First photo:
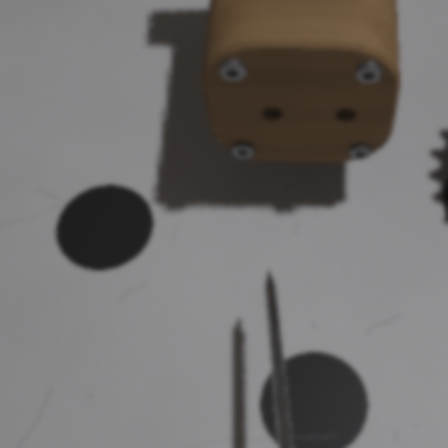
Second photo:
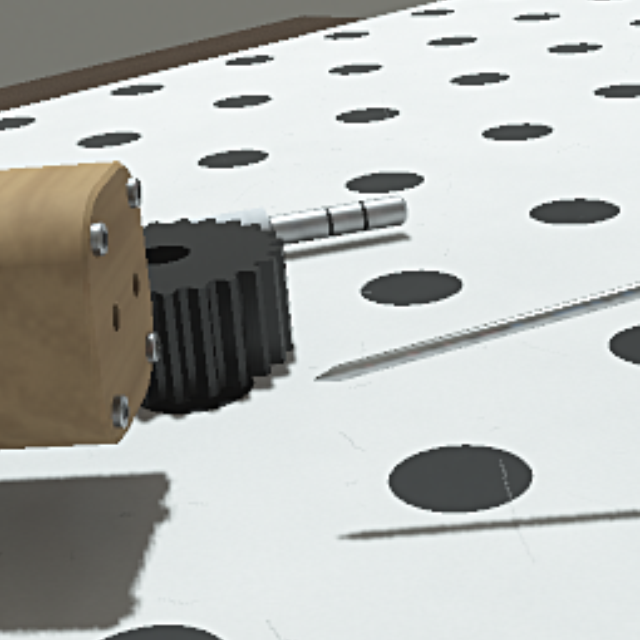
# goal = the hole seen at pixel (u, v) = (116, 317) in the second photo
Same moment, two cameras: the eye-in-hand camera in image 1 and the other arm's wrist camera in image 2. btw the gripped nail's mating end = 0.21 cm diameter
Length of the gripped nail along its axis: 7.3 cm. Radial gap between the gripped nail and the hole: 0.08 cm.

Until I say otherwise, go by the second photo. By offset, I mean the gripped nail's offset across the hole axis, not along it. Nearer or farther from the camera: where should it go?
nearer

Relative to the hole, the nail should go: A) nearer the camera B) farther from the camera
A

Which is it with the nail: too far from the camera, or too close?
Too far from the camera, 3.7 mm.

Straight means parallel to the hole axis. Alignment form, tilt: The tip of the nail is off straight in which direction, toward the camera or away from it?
The tip is off straight by 3° toward the camera.

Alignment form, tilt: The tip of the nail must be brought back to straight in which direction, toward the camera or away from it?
The tip must be brought back 3° away from the camera.

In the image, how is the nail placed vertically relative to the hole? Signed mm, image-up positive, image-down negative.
-9.2 mm

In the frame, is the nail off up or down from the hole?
down

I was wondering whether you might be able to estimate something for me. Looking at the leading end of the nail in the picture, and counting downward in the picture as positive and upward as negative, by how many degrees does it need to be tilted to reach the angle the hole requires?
-12°
